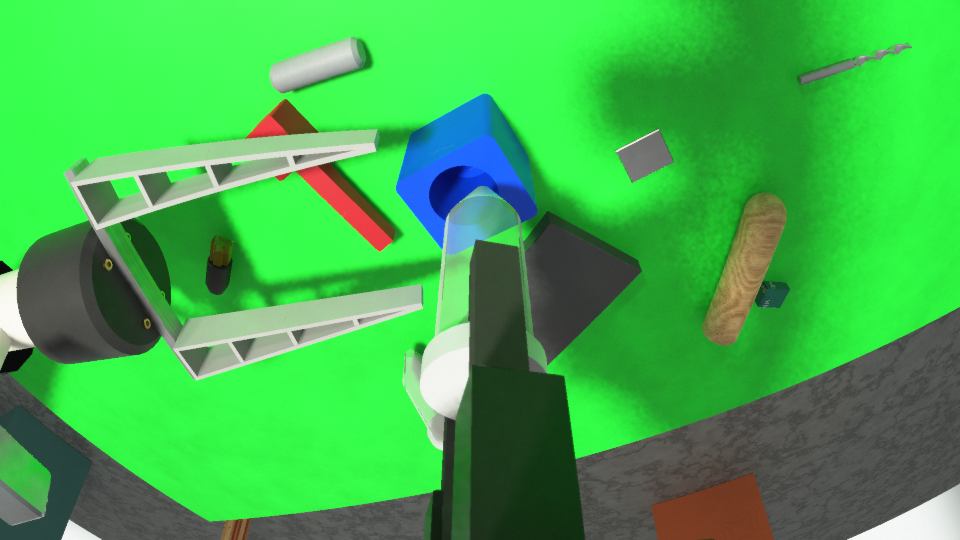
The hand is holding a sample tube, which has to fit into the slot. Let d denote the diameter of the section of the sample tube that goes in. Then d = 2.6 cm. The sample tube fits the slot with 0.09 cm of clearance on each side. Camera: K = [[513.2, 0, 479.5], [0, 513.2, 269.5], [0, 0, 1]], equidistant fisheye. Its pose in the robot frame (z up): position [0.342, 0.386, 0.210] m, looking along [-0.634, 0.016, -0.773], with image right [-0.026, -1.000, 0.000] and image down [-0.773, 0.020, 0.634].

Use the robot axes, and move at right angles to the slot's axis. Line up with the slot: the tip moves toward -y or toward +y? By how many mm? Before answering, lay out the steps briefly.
Move to the right ≈ -7.2 mm, along [-0.05, -1.00, 0.00]
Move away from the viewer ≈ 5.9 mm, along [-1.00, 0.05, 0.00]
y: -7.2 × -1.0 + 5.9 × 0.05 = 7.5 mm
Final answer: 7.5 mm +y
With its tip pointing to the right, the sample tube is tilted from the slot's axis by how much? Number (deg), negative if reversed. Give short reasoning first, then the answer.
Tip at (482, 193)
30 mm back along its center line: (483, 239)
If it were straight, that would be at (483, 239)
The difference has a component of 0.0 px to the right
At about 3.04 px/mm, that's 0.0 / 3.04 = 0.0 mm
Its tail end leans asin(0.0 / 30) = 0° that way
Final answer: 0
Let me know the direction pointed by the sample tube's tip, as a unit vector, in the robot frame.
[0.00, 0.00, -1.00]
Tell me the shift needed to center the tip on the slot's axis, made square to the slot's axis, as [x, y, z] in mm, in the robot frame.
[-5.6, 7.5, 0.0]
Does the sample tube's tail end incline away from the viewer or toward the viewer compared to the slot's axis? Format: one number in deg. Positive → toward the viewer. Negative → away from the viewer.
0
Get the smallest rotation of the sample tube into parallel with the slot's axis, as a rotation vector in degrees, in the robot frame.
[0, 0, 0]
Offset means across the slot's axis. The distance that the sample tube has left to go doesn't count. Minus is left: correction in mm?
-7.2 mm
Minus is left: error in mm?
7.2 mm
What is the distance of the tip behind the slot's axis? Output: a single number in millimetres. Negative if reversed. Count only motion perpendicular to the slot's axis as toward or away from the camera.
-5.9
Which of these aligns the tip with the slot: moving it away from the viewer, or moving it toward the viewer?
Away
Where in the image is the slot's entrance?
(464, 196)
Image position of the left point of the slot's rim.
(428, 196)
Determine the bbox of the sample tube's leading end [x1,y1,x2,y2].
[474, 185, 491, 200]
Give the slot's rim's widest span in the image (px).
70
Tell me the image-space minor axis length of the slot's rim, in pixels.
60
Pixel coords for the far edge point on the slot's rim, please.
(463, 225)
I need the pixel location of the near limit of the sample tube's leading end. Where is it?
(483, 185)
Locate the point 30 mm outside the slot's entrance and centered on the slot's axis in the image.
(461, 241)
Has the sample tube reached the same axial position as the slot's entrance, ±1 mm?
No
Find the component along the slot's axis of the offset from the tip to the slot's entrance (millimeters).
7.0
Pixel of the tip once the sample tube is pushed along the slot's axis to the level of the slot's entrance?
(482, 184)
